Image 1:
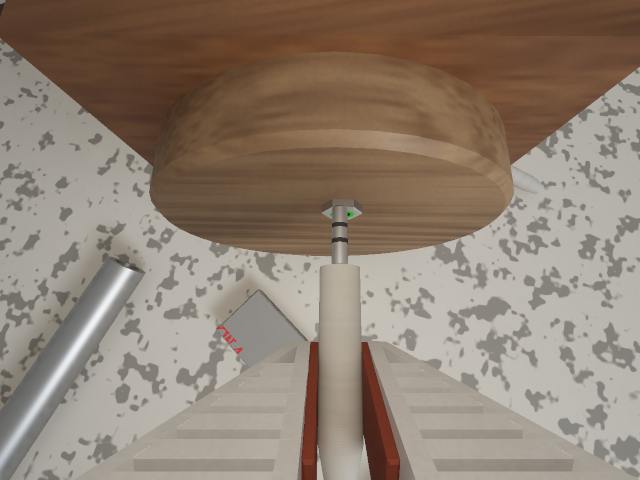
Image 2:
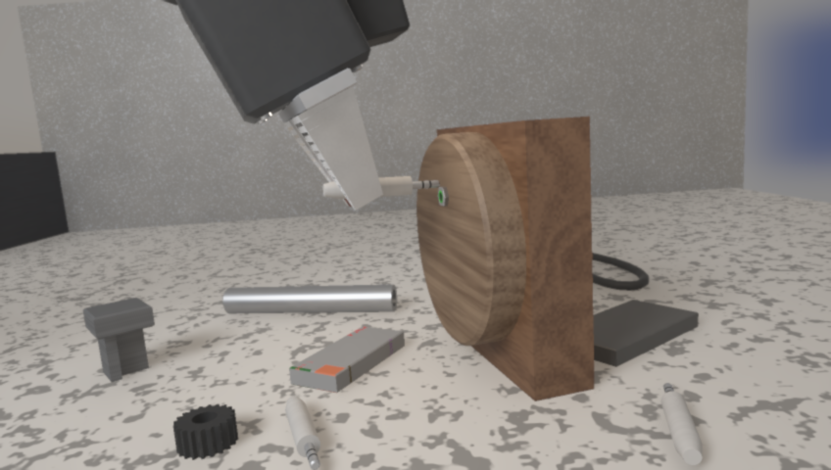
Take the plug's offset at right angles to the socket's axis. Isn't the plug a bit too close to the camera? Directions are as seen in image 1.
Yes

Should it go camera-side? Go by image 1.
No.

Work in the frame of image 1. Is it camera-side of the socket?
Yes.

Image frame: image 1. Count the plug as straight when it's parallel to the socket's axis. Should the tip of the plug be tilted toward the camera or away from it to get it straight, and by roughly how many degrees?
Toward the camera, 2°

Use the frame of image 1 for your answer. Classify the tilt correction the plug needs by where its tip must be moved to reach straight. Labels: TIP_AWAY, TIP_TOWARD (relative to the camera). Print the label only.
TIP_TOWARD
